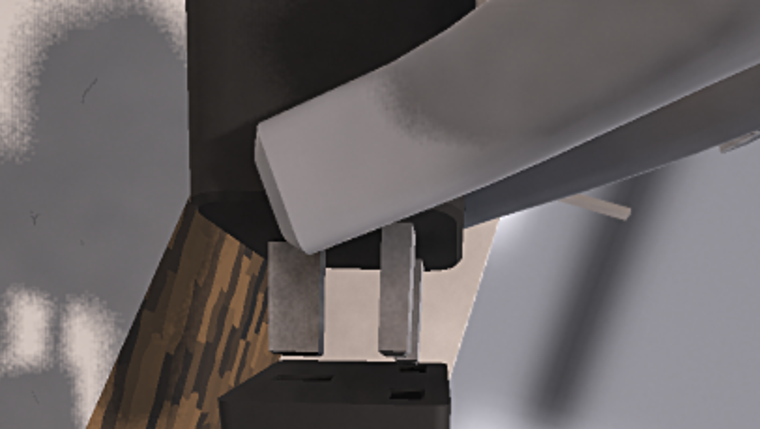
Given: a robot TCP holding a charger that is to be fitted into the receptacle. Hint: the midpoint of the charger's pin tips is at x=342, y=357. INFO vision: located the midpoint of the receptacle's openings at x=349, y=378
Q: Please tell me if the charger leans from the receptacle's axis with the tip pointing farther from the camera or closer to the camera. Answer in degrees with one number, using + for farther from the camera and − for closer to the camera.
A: -11
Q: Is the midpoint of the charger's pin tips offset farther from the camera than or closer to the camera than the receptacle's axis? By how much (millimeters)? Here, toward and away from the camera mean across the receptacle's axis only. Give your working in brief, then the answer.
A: Tip at x=342, y=357, receptacle at x=349, y=378
Gap along the axis ≈ 3.0 mm
Pushed straight in, it lands at x=343, y=376
Its miss has a component of 2.0 px farther from the camera
Scale that way ≈ 1.11 px/mm
Offset = 2.0 / 1.11 = 1.8 mm
Answer: farther, 1.8 mm
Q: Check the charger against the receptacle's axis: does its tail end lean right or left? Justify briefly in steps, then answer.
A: Tip at x=342, y=357
30 mm back along its center line: x=347, y=153
If it were straight, that would be at x=336, y=141
The difference has a component of 10.8 px right
At about 6.86 px/mm, that's 10.8 / 6.86 = 1.6 mm
Its tail end leans asin(1.6 / 30) = 3° that way, so its tip points left
Answer: right
